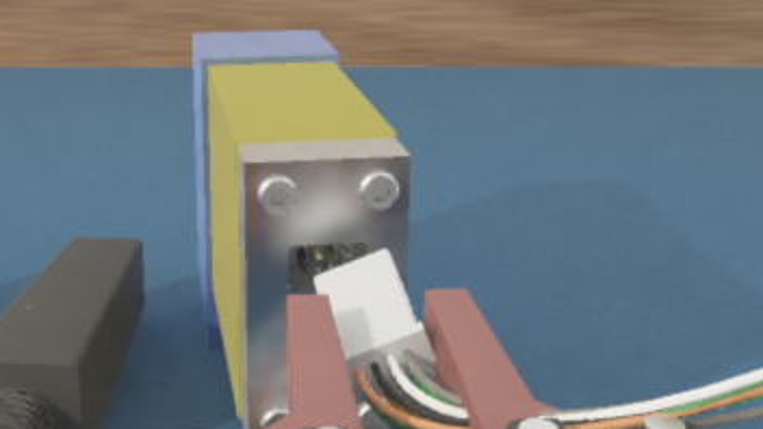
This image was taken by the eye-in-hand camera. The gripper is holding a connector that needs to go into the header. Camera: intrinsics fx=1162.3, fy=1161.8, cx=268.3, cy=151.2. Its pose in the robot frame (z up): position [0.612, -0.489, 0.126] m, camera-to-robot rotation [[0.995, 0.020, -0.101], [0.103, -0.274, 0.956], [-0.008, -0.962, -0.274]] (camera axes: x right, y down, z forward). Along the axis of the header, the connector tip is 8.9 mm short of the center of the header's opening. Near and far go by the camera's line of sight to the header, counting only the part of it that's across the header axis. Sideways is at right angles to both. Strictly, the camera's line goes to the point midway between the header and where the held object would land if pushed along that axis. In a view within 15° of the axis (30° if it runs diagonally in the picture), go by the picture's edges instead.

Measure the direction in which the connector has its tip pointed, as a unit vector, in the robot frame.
[-0.18, 0.98, 0.11]
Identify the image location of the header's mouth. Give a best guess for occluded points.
(327, 267)
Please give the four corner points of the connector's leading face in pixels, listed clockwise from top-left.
(312, 276), (387, 247), (402, 284), (329, 312)
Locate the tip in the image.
(357, 280)
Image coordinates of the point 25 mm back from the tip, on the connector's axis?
(383, 363)
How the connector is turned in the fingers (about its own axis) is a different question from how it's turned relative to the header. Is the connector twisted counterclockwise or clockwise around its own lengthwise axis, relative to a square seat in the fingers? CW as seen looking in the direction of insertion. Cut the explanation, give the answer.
counterclockwise
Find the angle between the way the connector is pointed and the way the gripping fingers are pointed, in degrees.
0.0°
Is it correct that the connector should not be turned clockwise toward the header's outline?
No
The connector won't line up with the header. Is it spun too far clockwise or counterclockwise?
It's spun 22.2° too far counterclockwise.
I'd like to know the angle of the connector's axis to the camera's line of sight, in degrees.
30.1°
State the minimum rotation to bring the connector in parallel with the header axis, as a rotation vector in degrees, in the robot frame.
[-6, -1, 2]
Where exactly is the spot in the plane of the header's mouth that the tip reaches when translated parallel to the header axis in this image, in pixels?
(347, 260)
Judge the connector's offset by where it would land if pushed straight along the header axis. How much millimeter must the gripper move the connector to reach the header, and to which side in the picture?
3.5 mm to the left
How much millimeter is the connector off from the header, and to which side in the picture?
3.5 mm to the right
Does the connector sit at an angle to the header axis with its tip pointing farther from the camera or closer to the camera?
closer
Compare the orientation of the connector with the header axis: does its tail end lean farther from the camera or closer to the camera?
farther
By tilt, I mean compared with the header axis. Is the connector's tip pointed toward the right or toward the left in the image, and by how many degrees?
Toward the right, 4.9°
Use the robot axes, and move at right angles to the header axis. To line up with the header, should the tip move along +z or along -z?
-z
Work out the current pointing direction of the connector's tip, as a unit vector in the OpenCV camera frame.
[-0.08, -0.38, 0.92]
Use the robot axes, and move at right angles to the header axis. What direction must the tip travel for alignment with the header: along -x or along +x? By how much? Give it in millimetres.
-x, 3.3 mm
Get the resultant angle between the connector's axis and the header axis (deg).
7.0°
